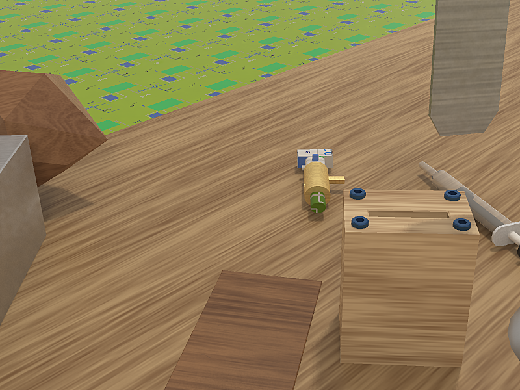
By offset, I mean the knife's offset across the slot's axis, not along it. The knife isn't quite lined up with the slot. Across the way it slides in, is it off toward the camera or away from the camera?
away
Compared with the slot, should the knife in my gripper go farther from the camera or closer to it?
It should go closer to the camera.
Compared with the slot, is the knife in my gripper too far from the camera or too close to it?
It's too far from the camera.
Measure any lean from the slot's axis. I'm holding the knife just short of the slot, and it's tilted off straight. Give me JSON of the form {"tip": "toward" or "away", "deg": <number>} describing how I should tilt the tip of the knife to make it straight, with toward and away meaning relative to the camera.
{"tip": "away", "deg": 6}
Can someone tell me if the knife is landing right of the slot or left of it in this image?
It's landing right of it.
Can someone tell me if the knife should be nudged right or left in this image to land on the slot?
It should be nudged left.
